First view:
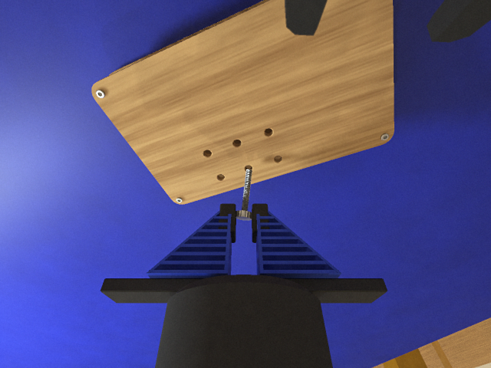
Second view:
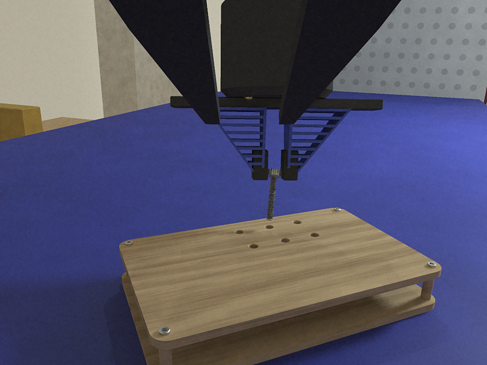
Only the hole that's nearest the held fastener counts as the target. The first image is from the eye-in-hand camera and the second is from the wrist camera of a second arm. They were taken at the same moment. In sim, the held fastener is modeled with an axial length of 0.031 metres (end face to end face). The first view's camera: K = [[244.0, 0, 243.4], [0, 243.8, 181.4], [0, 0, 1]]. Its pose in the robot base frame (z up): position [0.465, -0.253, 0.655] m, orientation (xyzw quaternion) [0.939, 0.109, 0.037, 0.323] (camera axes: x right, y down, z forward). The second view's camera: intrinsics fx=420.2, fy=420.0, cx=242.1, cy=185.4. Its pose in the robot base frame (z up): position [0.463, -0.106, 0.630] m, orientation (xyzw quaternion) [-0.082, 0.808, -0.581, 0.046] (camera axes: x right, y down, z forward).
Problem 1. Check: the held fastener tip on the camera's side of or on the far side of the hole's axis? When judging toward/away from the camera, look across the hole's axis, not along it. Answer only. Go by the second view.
Camera's side

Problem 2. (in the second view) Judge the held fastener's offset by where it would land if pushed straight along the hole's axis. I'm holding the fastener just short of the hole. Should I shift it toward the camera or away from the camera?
I should shift it away from the camera.

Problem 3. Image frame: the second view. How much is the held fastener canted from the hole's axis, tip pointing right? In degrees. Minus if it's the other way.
-3

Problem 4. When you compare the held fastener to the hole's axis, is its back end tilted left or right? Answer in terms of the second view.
Right

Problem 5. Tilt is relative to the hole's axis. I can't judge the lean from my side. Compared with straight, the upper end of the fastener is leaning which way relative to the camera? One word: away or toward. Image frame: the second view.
away

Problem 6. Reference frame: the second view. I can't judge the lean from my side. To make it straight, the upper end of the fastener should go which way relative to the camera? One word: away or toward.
toward

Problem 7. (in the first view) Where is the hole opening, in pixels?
[248, 168]

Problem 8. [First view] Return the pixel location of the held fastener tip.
[249, 170]

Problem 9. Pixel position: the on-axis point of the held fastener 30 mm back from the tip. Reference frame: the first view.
[243, 217]

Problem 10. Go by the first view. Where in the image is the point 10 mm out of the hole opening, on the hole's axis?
[249, 177]

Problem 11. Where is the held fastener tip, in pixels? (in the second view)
[269, 220]

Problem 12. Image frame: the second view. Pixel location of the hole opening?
[268, 226]

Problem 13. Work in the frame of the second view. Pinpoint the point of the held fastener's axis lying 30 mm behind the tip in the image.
[274, 171]

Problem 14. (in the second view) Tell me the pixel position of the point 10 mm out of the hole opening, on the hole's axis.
[269, 211]

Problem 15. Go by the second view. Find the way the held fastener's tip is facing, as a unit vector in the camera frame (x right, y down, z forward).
[-0.11, 0.97, -0.21]

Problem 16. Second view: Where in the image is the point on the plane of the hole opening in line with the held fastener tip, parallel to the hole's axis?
[269, 228]

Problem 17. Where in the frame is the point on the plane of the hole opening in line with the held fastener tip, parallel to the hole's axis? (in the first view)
[249, 165]
